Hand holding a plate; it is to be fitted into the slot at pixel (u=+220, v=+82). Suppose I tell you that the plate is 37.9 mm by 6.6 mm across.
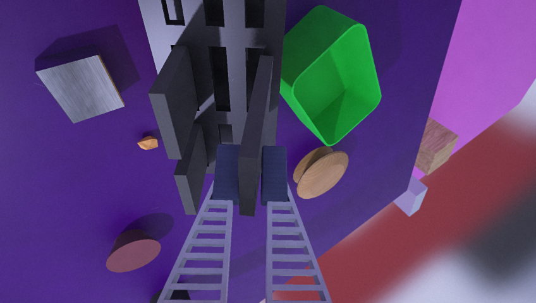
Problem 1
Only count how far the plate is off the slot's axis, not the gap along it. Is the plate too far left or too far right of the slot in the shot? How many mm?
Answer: Right, 24.3 mm
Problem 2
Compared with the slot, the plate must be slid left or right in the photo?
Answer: Left
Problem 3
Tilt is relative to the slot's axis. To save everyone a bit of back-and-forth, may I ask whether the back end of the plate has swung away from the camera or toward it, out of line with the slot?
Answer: Away
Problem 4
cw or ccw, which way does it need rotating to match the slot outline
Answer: ccw
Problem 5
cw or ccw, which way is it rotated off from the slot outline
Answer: cw
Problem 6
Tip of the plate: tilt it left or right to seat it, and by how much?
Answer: Left by 4°
